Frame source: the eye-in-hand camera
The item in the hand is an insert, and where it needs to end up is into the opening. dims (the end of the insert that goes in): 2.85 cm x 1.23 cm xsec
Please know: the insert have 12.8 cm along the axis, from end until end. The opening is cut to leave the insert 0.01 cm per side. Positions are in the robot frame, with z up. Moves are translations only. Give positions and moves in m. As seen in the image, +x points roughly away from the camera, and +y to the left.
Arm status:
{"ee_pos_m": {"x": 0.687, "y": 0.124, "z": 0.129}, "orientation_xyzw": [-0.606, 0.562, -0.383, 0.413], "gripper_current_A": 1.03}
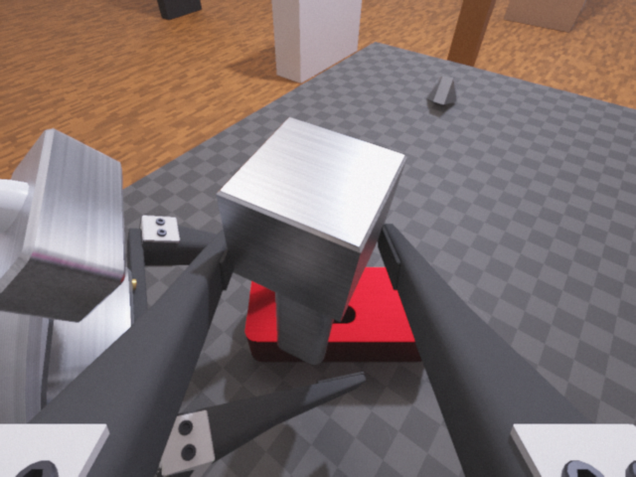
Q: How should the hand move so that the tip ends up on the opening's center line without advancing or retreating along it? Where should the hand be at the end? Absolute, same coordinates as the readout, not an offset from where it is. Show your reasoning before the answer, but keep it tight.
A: Now at {"x": 0.687, "y": 0.124, "z": 0.129}
Move by {"x": 0.026, "y": -0.017, "z": 0.000}
x: 0.687 + 0.026 = 0.713
y: 0.124 - 0.017 = 0.107
z: 0.129 + 0.000 = 0.129
Final answer: {"x": 0.713, "y": 0.107, "z": 0.129}

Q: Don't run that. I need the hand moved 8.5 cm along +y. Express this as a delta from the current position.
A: {"x": 0.000, "y": 0.085, "z": 0.000}

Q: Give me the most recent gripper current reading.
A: 1.03 A
